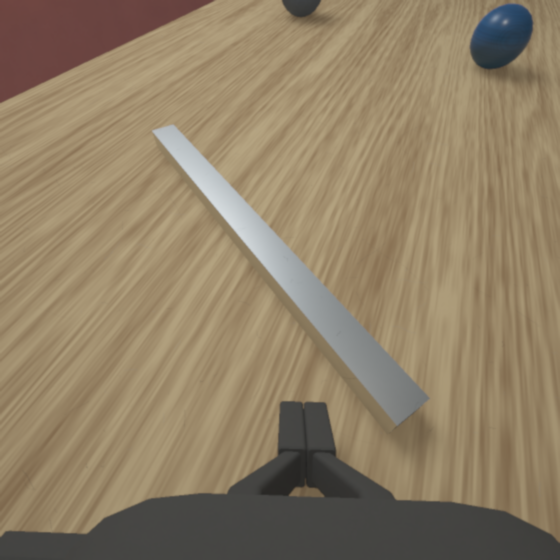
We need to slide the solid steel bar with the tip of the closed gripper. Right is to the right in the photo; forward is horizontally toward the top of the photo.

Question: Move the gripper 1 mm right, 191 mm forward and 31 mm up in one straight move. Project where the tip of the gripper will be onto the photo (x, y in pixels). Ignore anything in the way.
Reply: [293, 111]

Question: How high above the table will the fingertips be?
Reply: 41 mm

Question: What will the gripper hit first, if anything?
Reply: The solid steel bar
